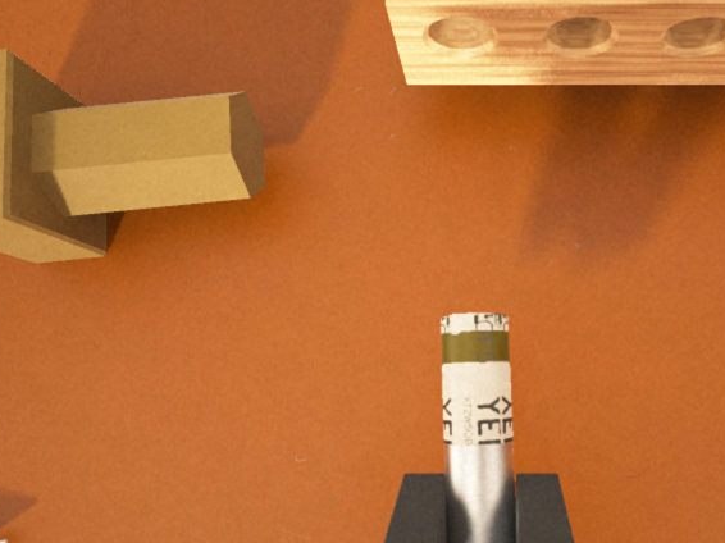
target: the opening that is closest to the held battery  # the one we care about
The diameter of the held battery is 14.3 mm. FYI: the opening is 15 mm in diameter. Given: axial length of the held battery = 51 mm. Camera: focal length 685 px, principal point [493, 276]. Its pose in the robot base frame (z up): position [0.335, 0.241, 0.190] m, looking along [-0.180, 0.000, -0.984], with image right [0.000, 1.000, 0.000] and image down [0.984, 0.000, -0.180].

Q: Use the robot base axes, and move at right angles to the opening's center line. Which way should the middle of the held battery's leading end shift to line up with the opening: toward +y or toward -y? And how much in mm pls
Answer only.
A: 3.4 mm -y
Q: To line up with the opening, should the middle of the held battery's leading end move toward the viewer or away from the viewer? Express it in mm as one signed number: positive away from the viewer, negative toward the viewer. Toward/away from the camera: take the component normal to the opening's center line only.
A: 0.2
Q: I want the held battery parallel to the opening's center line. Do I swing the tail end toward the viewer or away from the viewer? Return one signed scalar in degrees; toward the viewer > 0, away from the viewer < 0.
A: 2
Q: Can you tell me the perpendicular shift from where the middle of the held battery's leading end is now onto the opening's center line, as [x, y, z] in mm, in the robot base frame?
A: [0.0, -3.4, -0.1]
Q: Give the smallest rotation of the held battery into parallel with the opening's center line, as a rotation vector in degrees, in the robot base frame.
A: [0, -2, -2]
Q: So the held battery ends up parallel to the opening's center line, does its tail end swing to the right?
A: no
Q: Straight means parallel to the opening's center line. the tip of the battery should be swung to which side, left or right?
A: right
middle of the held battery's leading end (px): [474, 316]
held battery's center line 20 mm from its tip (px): [477, 411]
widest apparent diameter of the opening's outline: 65 px
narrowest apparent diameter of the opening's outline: 34 px
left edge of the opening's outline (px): [428, 37]
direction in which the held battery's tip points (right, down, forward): [-0.04, -0.99, 0.15]
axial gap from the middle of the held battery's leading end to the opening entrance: 64.2 mm
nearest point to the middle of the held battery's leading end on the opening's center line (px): [458, 316]
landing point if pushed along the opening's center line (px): [475, 38]
